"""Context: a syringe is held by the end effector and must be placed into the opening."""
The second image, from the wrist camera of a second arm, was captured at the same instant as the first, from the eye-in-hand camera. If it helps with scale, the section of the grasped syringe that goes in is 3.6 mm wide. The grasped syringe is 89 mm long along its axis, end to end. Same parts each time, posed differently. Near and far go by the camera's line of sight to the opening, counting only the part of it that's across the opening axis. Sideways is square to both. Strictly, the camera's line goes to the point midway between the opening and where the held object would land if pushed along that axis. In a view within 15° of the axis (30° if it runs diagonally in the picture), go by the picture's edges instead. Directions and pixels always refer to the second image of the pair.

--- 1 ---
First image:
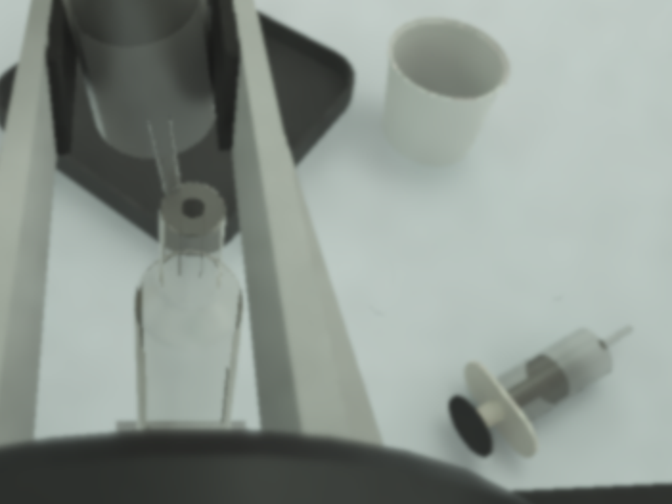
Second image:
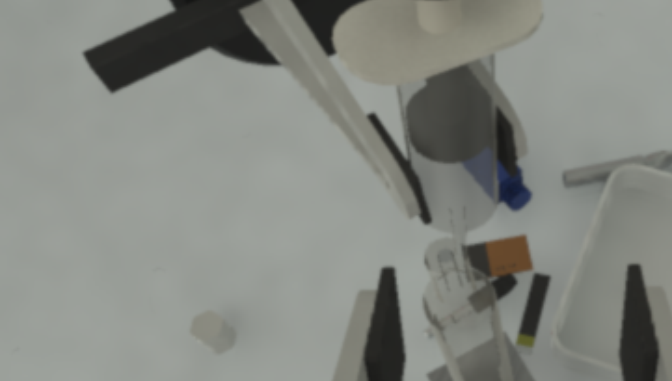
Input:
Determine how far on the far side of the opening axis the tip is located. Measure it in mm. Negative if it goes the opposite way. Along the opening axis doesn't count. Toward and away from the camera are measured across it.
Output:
-1.7

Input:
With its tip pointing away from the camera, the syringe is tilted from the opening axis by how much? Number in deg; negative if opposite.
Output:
-6.0
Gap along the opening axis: 2.0 mm

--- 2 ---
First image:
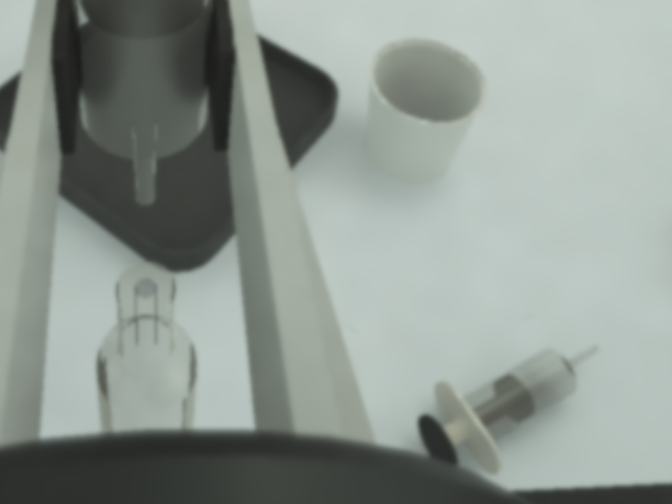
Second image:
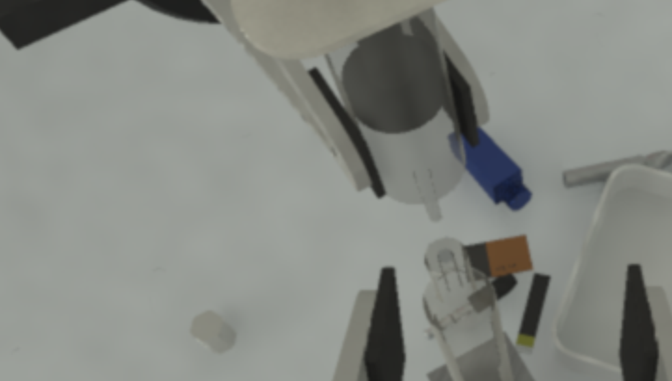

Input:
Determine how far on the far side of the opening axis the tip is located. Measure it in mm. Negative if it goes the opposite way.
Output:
-2.3

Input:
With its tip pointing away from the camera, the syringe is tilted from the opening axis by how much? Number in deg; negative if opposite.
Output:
0.0
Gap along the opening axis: 23.9 mm

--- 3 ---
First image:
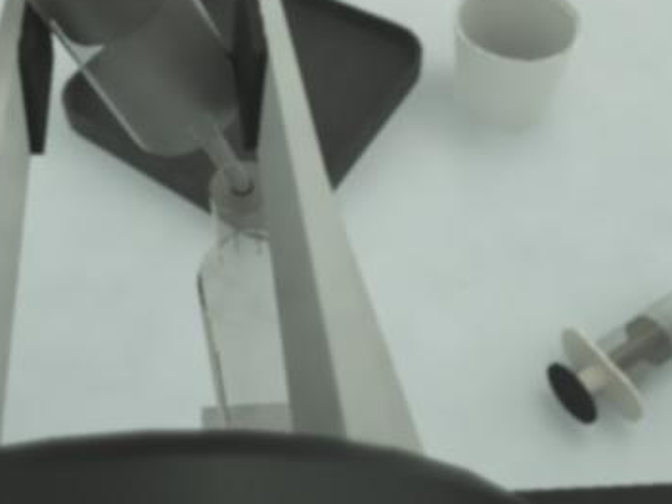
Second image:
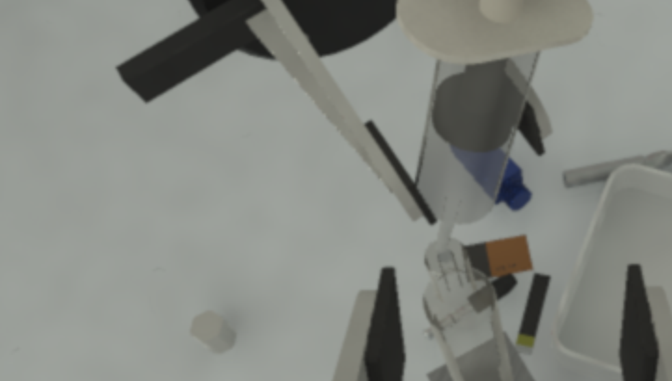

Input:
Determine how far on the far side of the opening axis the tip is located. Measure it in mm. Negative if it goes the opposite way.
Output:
1.3

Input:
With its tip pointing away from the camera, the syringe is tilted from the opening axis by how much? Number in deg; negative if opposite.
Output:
-4.8
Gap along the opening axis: 2.1 mm

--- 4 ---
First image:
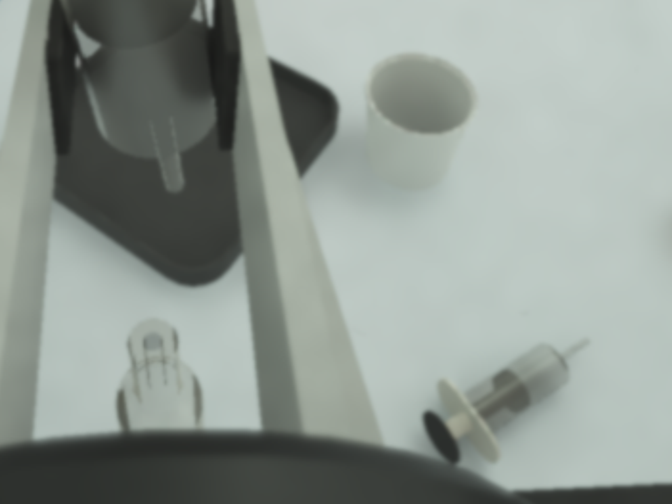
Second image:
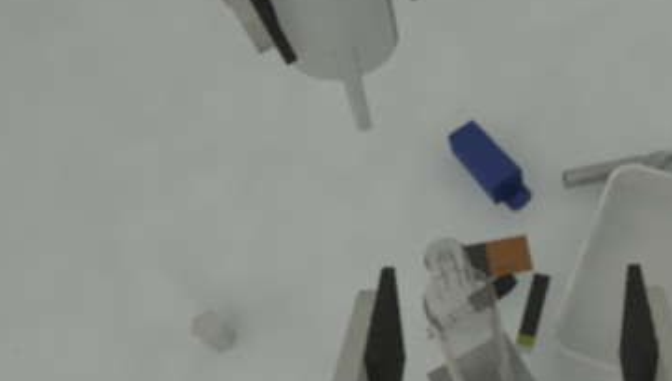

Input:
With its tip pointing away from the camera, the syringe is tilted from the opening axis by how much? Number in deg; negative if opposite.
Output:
-4.0
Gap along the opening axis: 58.8 mm

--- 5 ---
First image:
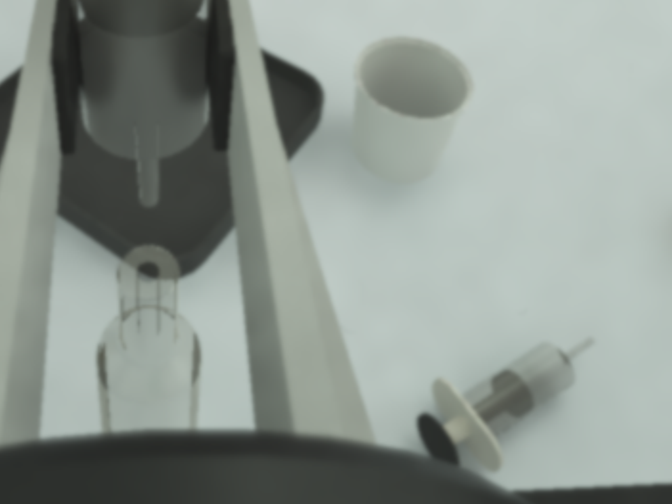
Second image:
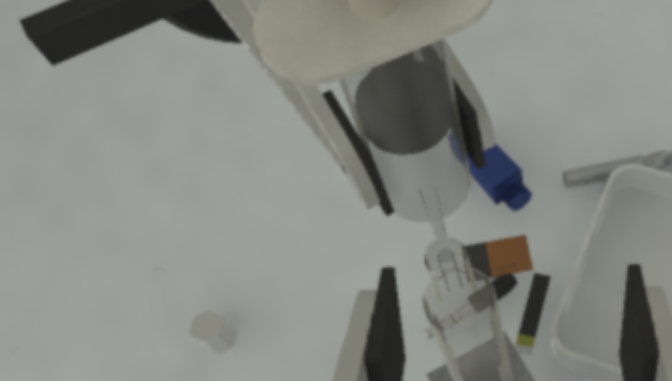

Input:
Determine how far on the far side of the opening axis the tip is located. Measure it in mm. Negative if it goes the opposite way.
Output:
-2.8

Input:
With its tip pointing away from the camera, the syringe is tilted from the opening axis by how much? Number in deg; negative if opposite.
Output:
-0.9
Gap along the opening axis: 16.6 mm
